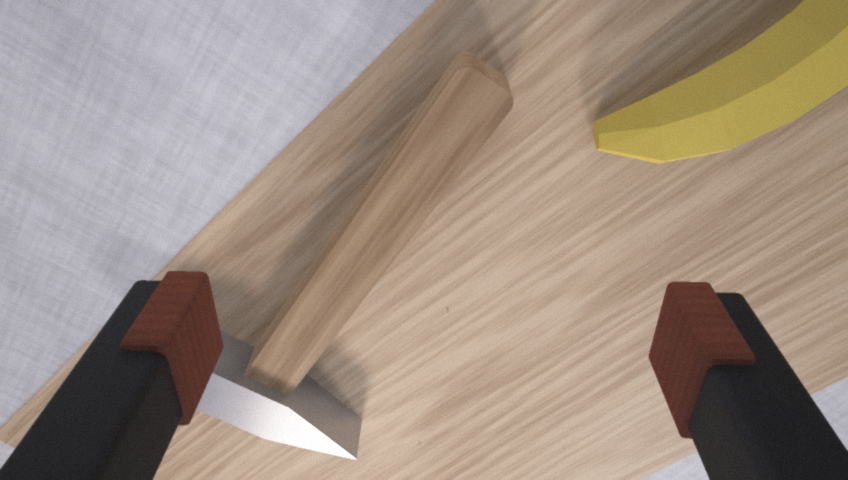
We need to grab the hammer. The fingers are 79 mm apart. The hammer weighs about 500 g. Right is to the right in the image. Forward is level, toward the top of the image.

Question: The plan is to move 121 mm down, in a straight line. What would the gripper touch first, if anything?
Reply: Nothing
